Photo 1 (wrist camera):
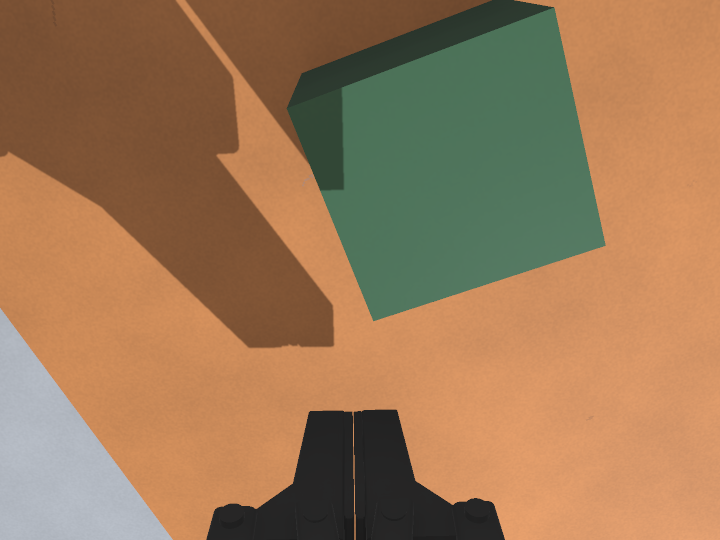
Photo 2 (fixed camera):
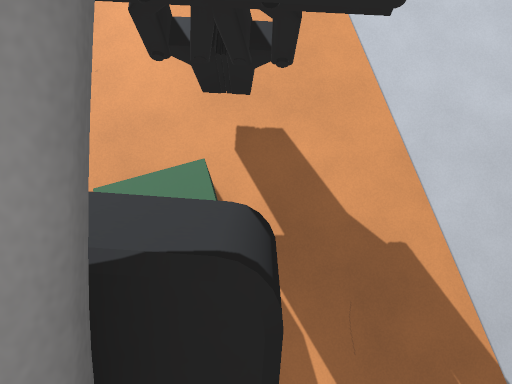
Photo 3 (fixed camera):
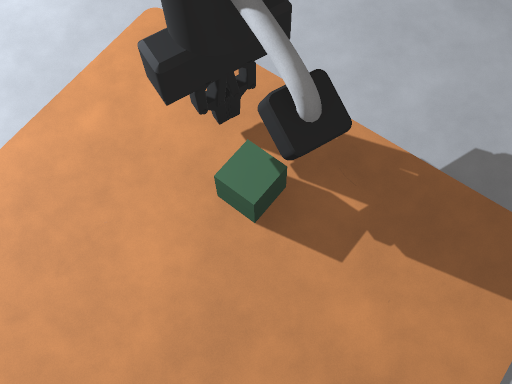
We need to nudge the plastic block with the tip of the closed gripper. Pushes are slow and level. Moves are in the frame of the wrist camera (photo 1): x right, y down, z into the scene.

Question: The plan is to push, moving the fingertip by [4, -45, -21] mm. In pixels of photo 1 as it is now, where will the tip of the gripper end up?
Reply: [374, 230]

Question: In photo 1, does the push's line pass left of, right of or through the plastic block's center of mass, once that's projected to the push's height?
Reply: Left of it

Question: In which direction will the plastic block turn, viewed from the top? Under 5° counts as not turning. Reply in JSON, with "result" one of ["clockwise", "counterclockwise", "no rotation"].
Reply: {"result": "clockwise"}
